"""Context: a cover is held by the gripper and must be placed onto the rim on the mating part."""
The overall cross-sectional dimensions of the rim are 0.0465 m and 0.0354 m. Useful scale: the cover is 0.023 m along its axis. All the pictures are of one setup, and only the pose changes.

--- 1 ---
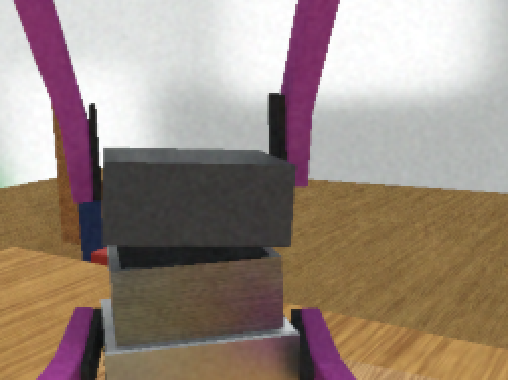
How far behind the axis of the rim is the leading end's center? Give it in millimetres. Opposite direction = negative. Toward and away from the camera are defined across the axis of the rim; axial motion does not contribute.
4.4
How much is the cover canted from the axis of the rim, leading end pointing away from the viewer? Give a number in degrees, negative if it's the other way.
-1
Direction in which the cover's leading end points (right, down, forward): [-0.03, 0.99, 0.14]

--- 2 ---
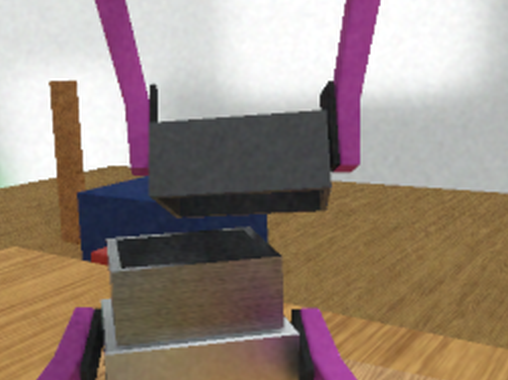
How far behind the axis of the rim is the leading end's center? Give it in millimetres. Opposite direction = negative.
14.0
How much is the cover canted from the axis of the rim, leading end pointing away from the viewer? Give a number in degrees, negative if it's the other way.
-22
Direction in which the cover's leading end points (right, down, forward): [0.02, 0.98, -0.21]

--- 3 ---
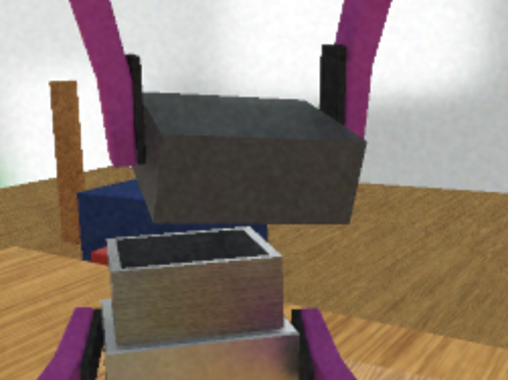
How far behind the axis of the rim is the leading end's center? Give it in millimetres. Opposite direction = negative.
-7.3
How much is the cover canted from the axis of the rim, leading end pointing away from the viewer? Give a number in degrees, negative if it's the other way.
11
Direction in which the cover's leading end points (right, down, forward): [-0.10, 0.93, 0.35]

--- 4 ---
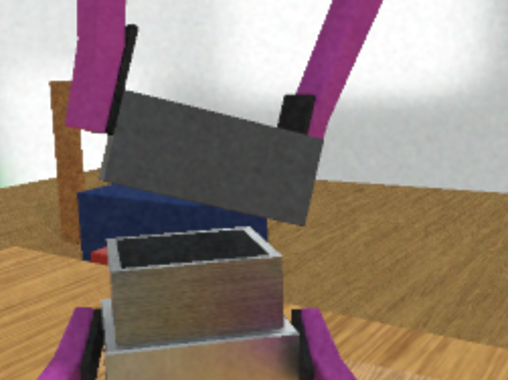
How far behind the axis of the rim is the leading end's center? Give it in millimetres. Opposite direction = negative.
-9.6
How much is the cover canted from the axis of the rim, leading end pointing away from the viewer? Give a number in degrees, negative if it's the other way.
-11
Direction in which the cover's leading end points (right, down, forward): [-0.22, 0.97, -0.02]

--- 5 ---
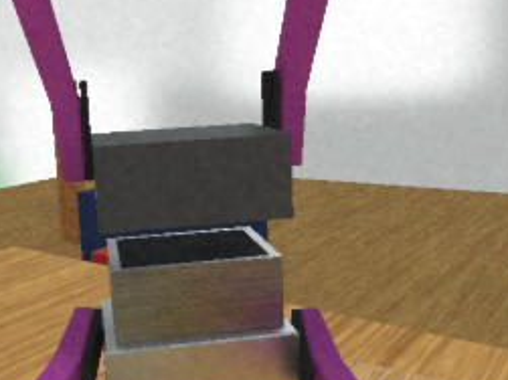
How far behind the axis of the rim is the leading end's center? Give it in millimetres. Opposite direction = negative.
0.0
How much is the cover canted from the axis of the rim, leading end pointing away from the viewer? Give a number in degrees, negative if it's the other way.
0
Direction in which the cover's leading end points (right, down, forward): [0.05, 0.99, 0.16]

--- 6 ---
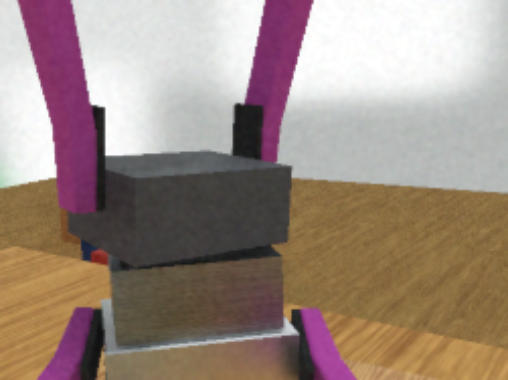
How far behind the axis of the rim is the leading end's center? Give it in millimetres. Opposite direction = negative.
1.4
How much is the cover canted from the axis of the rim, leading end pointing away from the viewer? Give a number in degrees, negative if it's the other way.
0
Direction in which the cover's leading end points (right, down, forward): [-0.03, 0.99, 0.16]

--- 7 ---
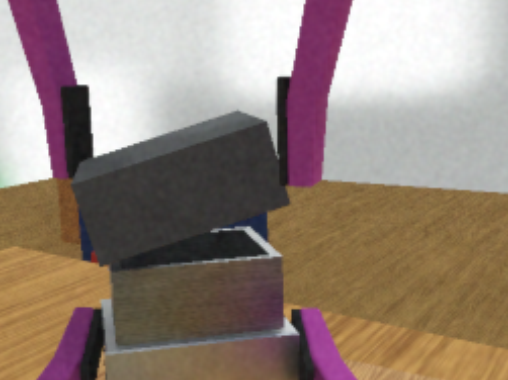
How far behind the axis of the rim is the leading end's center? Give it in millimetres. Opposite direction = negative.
-3.1
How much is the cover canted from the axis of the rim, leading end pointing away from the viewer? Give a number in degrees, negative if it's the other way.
2
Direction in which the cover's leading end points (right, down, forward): [0.30, 0.93, 0.19]

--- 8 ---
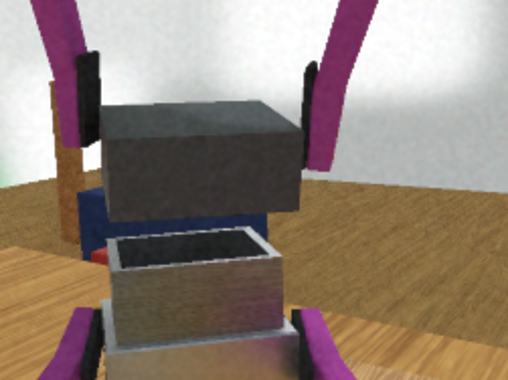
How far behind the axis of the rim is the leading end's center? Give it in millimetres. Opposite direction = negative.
3.3
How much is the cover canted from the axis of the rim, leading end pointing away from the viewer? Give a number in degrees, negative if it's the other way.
9
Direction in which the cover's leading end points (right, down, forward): [0.00, 0.95, 0.32]
